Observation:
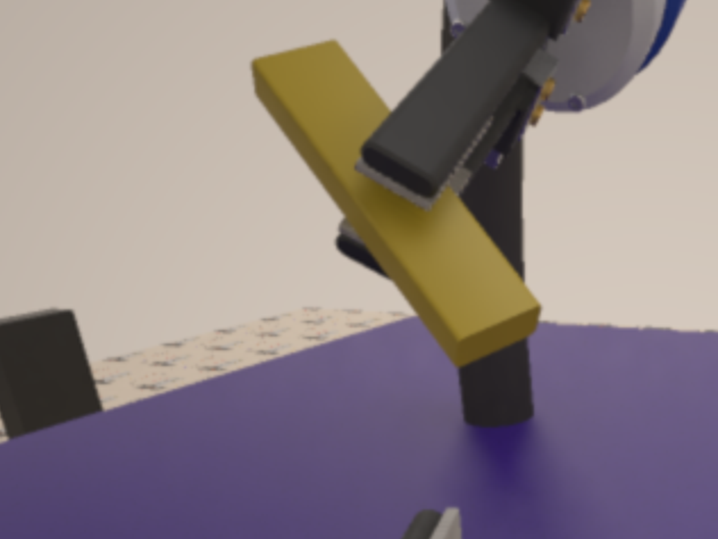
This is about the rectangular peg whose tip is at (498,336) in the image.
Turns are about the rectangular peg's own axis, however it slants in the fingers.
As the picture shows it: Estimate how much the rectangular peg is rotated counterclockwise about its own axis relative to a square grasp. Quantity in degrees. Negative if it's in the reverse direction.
16
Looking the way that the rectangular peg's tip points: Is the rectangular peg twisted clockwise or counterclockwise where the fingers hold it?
clockwise
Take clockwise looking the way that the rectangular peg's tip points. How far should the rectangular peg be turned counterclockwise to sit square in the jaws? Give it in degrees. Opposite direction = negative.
16
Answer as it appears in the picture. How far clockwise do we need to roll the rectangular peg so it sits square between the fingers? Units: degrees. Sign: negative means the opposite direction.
16
